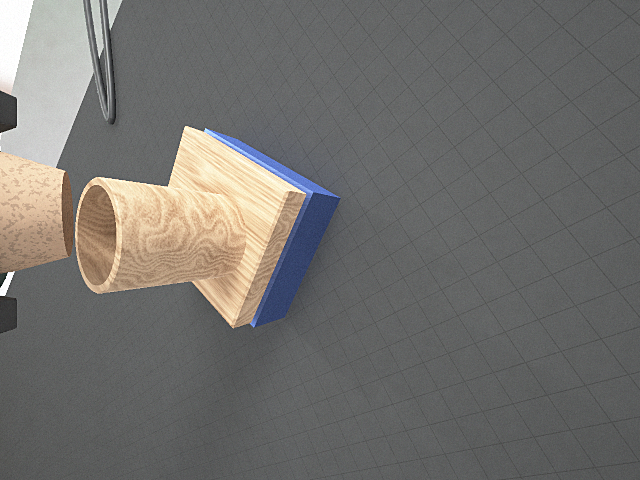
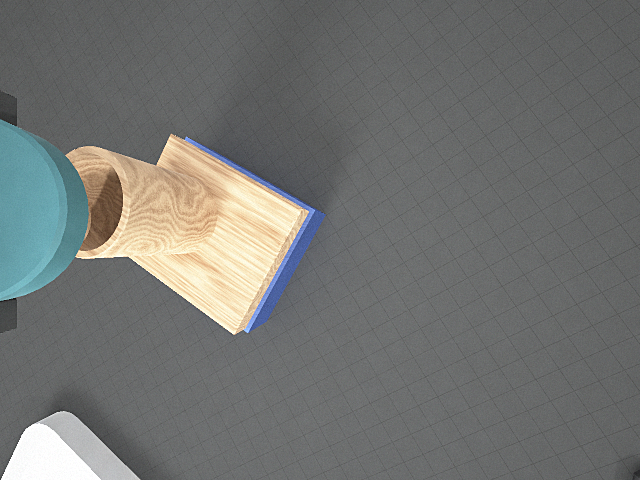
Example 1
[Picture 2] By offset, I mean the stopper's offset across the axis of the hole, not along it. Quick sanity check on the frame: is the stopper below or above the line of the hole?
Below

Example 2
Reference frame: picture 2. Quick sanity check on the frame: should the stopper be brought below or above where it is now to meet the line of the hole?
Above

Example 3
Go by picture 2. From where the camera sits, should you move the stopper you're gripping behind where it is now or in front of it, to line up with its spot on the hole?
In front

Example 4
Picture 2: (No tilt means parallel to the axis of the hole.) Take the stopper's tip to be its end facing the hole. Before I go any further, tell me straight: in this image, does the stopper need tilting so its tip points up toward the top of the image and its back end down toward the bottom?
Yes

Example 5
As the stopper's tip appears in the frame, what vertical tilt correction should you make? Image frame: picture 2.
Tip tilted up

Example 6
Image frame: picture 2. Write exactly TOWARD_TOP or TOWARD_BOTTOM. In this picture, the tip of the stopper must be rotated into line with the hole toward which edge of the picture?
TOWARD_TOP

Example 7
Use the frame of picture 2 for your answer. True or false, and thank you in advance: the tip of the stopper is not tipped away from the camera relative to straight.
False
